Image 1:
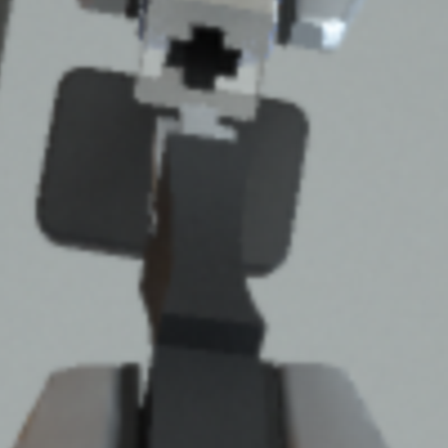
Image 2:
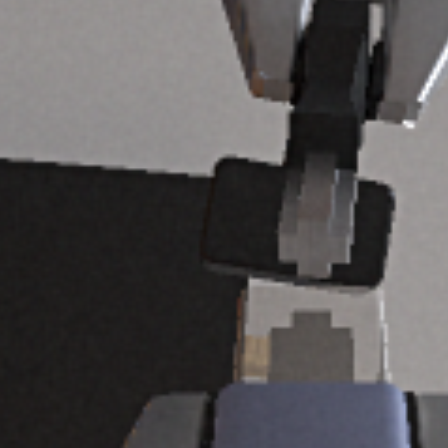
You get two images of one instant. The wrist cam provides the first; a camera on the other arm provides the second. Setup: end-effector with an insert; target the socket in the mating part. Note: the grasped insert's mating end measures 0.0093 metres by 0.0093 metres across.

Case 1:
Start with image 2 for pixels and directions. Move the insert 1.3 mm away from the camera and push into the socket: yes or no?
No. Swing the insert's back end 4 degrees left, pivoting on its leading end. Then make that move, and push it straight in.
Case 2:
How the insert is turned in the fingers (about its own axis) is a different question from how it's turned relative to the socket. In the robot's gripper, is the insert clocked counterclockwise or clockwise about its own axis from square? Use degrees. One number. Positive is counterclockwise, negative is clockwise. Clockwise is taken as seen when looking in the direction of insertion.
-10
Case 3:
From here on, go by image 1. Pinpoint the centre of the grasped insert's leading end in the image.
(193, 136)
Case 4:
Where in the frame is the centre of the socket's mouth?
(203, 58)
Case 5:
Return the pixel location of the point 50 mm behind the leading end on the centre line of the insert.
(195, 415)
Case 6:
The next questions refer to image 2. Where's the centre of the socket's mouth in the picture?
(311, 343)
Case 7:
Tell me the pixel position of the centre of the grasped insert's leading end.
(313, 249)
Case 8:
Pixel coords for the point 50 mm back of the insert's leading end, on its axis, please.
(335, 82)
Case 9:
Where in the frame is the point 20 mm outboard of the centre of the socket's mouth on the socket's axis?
(311, 249)
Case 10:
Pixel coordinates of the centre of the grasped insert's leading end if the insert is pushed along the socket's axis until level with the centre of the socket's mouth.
(313, 334)
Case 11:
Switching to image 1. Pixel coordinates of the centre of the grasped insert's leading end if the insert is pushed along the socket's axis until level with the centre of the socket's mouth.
(203, 67)
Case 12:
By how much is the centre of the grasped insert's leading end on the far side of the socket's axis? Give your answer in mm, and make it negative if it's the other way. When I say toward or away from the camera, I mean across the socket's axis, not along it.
1.4
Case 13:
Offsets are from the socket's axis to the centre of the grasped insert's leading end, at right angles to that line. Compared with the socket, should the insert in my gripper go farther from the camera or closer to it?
It should go closer to the camera.
